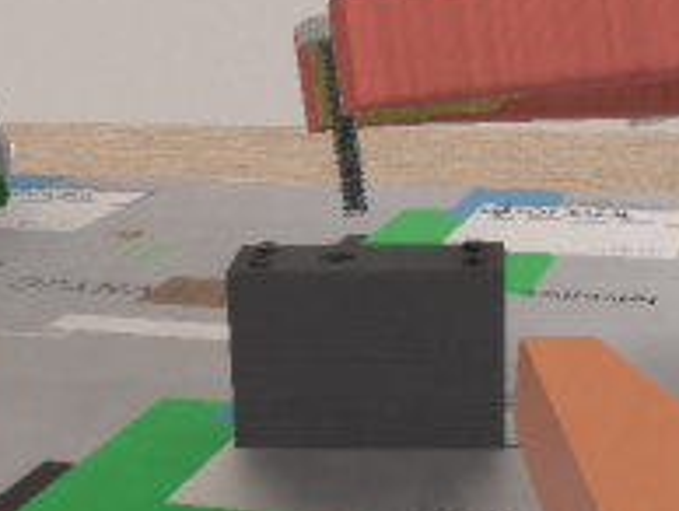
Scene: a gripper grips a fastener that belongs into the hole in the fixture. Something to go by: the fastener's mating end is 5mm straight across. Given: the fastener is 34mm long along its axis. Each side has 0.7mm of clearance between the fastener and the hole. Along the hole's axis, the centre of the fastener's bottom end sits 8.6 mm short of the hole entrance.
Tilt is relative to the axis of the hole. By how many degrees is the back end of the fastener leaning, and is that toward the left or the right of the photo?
6.2°, toward the left.
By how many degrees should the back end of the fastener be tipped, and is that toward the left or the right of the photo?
6.2°, toward the right.
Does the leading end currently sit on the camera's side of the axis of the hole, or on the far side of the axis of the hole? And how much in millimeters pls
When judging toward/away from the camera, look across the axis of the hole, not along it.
Can't tell exactly from this view: probably between 11.0 mm to the camera's side and 0.0 mm. A closer look or another angle would help.
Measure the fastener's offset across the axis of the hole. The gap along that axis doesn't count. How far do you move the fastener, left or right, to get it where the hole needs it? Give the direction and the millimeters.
3.7 mm left
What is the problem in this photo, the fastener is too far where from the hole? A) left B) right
B
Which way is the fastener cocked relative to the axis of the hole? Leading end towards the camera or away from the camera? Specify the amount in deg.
Can't tell exactly from this view: probably between 29.0° towards and 2.0° away. A closer look or another angle would help.
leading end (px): [356, 214]
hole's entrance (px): [337, 257]
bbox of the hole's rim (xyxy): [319, 253, 355, 261]
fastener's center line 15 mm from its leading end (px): [344, 129]
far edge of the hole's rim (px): [337, 253]
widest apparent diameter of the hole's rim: 36 px
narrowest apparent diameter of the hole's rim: 9 px
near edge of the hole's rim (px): [337, 261]
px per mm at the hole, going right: 5.6
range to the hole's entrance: 26.1 cm
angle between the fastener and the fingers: 90.0°
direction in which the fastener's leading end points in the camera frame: [0.14, 0.99, 0.00]
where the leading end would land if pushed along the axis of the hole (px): [358, 262]
